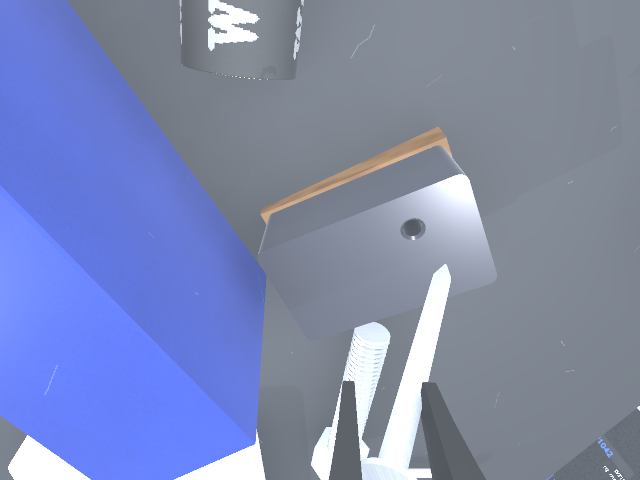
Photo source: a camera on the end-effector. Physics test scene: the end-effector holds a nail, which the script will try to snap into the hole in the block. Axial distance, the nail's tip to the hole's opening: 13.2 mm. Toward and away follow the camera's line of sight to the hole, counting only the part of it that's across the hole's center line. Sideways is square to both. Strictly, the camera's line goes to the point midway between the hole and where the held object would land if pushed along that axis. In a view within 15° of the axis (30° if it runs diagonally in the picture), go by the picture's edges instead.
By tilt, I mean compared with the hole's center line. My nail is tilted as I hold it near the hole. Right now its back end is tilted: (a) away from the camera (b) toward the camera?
b

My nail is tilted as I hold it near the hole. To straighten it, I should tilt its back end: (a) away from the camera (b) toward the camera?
a

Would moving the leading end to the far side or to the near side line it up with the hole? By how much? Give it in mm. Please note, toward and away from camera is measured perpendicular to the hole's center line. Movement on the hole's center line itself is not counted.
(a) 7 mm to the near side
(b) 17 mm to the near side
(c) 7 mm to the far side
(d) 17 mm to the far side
a

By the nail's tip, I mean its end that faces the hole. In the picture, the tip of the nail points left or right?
right

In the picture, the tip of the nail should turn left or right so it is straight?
left

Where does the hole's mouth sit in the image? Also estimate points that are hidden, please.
(413, 229)

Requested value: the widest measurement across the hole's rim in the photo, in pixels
20 px

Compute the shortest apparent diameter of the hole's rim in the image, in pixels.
16 px

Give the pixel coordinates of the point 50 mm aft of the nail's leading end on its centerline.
(409, 399)

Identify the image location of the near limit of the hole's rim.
(409, 221)

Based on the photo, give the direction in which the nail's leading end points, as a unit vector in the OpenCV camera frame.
[0.38, -0.44, 0.82]

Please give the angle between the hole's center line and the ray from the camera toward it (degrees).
31 degrees

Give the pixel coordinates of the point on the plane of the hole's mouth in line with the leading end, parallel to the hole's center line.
(435, 241)

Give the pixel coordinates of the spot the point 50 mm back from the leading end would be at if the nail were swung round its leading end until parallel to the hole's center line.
(514, 422)
